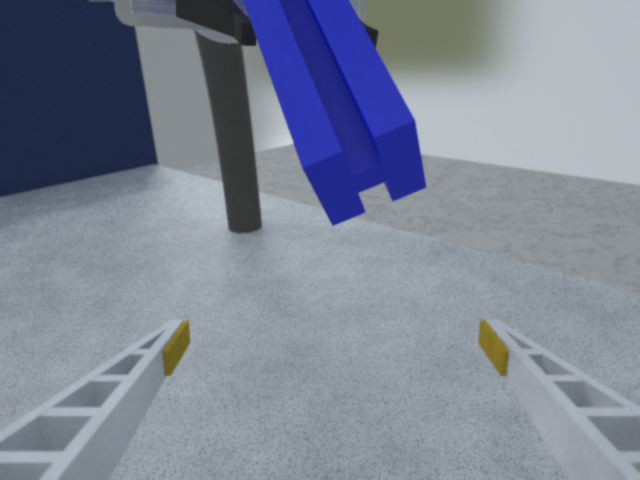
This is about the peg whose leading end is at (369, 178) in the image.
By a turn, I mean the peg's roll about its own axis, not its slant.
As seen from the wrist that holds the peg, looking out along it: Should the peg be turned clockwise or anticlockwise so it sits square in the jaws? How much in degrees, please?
30 deg anticlockwise

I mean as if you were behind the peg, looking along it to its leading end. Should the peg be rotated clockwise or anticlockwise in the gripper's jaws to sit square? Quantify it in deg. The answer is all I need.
30 deg anticlockwise

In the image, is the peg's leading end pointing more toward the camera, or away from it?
Toward

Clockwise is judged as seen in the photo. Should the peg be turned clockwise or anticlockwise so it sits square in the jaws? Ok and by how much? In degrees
30 deg clockwise

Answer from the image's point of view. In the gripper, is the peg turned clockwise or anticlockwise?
Anticlockwise
